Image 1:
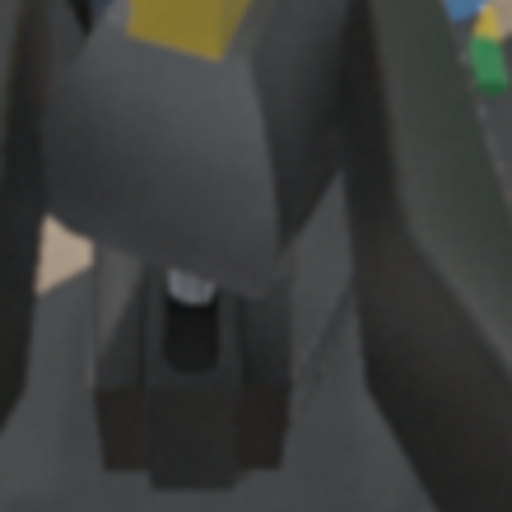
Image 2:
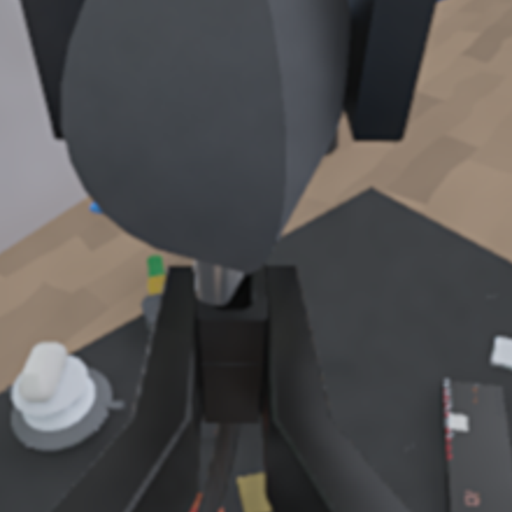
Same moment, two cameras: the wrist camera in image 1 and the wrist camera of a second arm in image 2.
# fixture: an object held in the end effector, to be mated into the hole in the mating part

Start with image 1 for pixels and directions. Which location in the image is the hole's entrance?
(192,317)

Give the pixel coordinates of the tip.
(204,261)

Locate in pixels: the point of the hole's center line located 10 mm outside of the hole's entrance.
(192,261)

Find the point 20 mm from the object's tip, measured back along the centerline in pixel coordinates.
(205,132)

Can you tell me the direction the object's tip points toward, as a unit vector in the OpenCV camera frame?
[-0.02, 0.69, 0.72]

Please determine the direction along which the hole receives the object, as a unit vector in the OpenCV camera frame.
[-0.02, 0.69, 0.72]

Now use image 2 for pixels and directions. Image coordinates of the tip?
(223,279)

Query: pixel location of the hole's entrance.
(232,280)

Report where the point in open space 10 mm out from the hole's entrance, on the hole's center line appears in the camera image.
(232,219)

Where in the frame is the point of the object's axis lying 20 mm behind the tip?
(221,131)

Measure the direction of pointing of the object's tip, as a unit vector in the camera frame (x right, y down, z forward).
[0.00, 0.69, 0.73]

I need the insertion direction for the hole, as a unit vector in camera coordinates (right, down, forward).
[0.00, 0.69, 0.73]

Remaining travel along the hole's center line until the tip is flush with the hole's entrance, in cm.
0.37 cm

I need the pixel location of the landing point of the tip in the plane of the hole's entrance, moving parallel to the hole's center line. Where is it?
(223,300)

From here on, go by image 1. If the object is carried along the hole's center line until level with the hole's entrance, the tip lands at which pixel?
(203,281)

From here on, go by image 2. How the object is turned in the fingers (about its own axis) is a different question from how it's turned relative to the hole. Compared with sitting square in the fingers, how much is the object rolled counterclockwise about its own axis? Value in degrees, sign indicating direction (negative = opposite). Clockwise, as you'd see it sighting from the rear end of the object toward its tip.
-21

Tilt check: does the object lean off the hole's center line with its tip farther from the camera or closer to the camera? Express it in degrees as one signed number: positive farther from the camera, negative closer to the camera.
0

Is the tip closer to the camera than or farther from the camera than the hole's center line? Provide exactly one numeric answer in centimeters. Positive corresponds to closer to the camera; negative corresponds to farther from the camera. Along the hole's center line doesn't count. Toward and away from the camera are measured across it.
0.40

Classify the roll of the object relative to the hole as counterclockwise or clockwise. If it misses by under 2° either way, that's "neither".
Clockwise

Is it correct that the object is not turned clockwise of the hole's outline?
No
